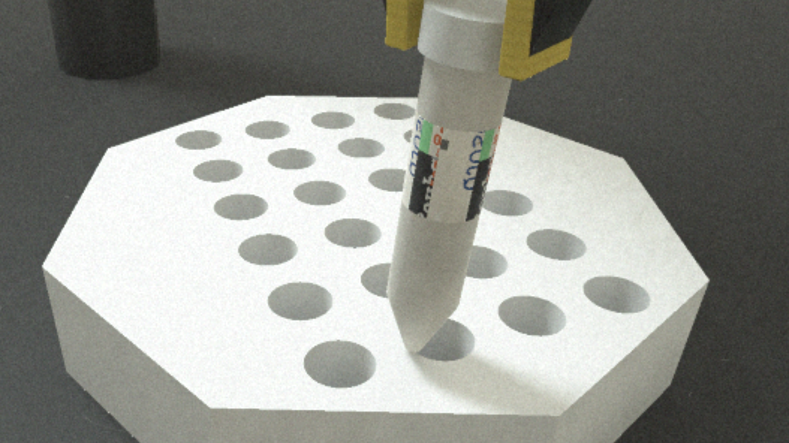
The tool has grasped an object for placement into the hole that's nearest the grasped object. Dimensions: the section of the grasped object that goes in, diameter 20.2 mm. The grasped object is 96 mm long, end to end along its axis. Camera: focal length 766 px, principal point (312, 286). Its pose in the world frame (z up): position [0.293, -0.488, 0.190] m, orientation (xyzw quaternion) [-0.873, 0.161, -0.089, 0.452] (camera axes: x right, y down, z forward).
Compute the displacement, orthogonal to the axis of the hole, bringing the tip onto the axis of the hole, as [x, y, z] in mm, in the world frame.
[10.3, 2.2, 0.0]
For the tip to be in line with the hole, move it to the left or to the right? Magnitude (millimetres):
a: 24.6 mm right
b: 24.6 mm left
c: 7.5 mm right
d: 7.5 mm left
c
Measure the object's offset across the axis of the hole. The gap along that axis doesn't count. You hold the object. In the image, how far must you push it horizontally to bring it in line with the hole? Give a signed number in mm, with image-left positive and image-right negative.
-7.5 mm
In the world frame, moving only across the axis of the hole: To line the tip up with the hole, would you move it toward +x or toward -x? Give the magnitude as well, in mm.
+x, 10.3 mm
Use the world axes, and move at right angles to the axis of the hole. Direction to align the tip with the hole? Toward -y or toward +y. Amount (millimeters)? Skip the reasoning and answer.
+y, 2.2 mm
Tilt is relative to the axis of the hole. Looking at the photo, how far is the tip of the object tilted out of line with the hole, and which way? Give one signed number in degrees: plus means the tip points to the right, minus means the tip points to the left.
-4°
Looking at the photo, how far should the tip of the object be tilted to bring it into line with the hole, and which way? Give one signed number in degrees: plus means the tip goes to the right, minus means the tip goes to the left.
4°
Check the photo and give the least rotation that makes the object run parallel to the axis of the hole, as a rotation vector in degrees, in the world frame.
[-1, -4, 0]
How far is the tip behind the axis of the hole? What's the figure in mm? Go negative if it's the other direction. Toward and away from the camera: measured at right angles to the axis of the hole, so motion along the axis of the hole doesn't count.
-7.4
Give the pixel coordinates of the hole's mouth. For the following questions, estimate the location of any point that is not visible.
(440, 338)
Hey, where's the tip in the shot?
(412, 346)
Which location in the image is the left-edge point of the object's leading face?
(404, 345)
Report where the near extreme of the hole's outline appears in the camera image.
(437, 360)
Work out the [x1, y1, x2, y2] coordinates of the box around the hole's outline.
[404, 316, 475, 361]
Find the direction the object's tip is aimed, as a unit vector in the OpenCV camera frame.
[-0.08, 0.81, 0.58]
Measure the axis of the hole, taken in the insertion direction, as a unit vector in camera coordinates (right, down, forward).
[-0.01, 0.82, 0.58]
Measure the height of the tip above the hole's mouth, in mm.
1.5 mm
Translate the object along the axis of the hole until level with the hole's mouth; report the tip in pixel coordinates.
(412, 350)
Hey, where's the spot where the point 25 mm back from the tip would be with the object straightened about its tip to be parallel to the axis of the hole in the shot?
(420, 275)
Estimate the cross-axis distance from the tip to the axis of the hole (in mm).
10.5 mm
